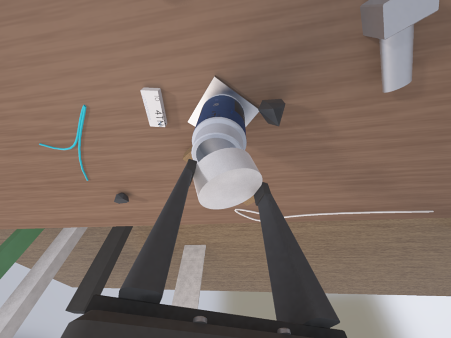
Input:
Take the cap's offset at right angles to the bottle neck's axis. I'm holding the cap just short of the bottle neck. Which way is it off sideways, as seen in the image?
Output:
Right.
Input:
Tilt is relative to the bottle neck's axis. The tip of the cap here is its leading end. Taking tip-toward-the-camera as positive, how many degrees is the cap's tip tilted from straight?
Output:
6 degrees
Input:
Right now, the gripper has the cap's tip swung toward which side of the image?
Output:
Left
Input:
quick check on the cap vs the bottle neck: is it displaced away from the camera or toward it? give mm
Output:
away from the camera, 2.2 mm
